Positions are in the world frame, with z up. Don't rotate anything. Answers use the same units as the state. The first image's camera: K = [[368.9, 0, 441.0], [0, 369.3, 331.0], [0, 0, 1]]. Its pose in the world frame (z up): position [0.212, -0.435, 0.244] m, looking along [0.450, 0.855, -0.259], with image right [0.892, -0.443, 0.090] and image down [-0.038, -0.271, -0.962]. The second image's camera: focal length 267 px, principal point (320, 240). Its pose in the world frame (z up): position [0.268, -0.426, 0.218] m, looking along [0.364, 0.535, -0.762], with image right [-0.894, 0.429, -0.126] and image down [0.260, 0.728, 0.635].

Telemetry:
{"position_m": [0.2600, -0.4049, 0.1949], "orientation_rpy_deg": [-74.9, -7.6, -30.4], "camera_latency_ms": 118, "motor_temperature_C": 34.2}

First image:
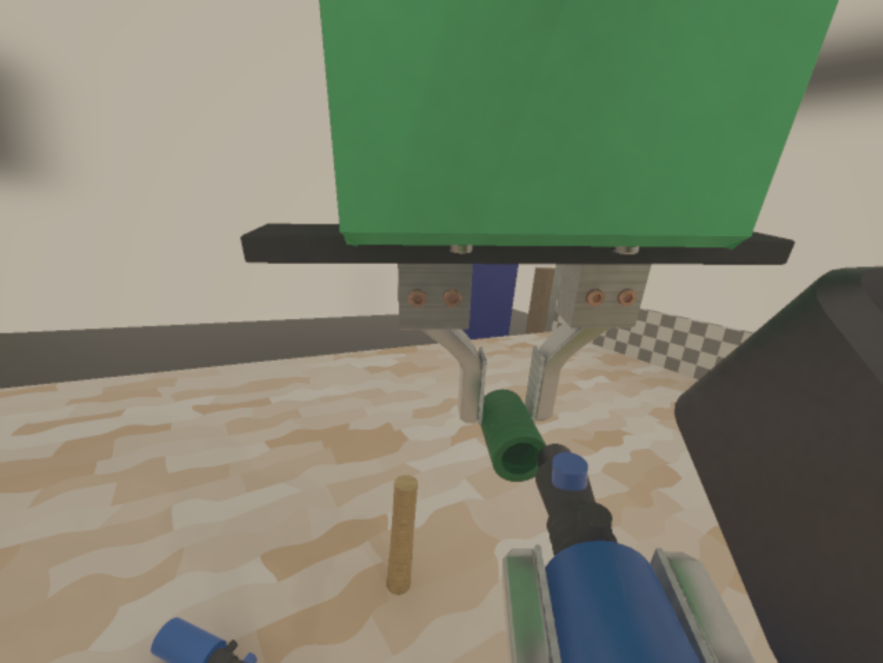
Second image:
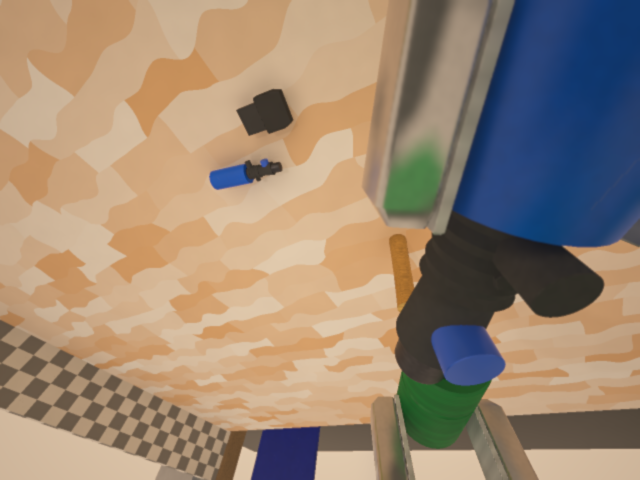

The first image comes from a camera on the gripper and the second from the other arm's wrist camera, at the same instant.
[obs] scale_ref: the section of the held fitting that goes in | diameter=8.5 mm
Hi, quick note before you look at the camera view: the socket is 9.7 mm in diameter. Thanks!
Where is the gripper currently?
[0.2600, -0.4049, 0.1949]
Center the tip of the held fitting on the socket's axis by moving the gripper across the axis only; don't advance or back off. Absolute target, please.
[0.2542, -0.4023, 0.1909]
